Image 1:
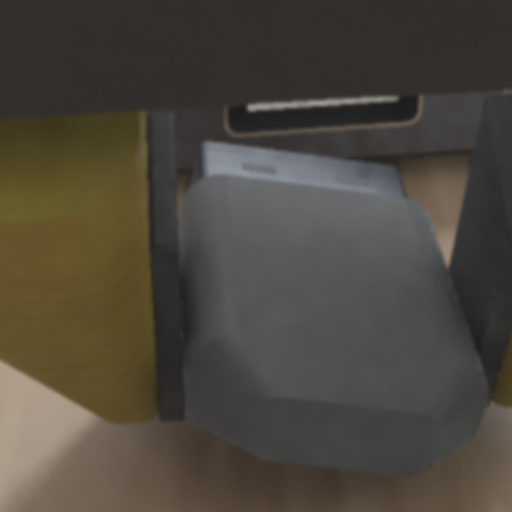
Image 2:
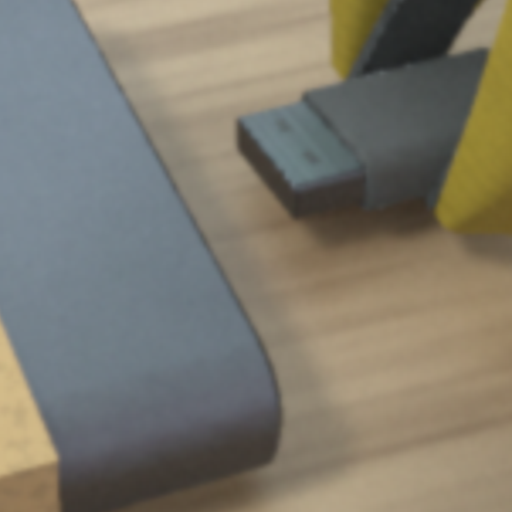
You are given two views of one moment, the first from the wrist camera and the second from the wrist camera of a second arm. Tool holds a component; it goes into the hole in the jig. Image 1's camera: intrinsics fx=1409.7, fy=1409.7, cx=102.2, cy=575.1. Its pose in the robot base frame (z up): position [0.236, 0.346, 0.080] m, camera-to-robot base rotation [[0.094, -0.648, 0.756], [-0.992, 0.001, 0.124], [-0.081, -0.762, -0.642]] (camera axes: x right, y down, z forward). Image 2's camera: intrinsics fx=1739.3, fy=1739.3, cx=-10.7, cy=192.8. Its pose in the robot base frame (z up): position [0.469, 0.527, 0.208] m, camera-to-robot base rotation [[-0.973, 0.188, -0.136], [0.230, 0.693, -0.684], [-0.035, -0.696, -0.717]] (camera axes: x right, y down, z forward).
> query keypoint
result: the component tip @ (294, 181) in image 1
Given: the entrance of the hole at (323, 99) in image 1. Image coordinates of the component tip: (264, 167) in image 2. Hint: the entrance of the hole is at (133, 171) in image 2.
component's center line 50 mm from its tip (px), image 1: (342, 432)
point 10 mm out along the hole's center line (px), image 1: (331, 132)
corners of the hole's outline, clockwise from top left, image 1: (226, 77), (421, 62), (418, 121), (227, 134)
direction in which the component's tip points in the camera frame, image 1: [0.02, -0.65, 0.76]
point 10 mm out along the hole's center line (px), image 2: (191, 156)
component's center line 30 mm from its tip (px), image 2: (434, 124)
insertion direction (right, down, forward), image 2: [-0.95, 0.24, -0.19]
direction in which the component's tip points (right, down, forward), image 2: [-0.95, 0.24, -0.19]
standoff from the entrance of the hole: 20 mm
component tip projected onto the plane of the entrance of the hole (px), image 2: (144, 198)
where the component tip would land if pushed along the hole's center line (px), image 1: (280, 110)
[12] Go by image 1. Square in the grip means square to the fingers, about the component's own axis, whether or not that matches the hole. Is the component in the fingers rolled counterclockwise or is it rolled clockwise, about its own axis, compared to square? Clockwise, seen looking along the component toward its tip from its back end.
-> clockwise
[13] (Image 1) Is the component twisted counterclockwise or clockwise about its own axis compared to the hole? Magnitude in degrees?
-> clockwise, 12°
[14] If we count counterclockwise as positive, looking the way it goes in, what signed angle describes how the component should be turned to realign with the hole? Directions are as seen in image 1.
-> 12°
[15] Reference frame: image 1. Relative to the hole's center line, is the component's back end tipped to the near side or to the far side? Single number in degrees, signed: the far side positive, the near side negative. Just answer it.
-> 0
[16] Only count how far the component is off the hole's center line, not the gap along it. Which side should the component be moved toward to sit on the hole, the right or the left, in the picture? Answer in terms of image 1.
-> right
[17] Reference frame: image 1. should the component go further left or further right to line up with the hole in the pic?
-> further right
